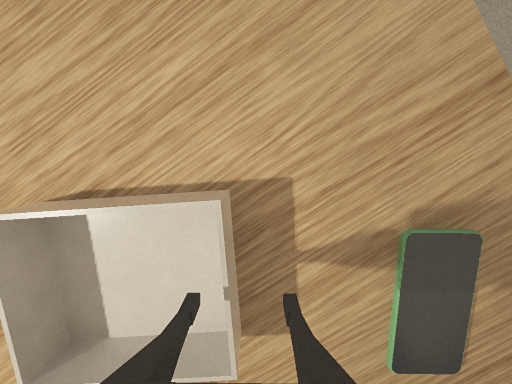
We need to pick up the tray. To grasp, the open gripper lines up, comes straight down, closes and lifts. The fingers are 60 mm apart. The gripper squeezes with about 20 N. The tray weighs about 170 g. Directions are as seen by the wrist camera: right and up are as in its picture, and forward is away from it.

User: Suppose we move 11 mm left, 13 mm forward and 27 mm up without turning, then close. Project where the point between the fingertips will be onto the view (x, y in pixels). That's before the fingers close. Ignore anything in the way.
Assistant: [228, 257]

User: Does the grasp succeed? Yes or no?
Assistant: Yes

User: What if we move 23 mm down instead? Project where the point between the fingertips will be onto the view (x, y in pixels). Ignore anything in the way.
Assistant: [241, 330]

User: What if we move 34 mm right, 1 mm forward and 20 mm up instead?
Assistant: [288, 270]

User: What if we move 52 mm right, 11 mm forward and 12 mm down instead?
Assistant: [309, 307]

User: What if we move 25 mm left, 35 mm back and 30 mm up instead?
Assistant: [194, 275]
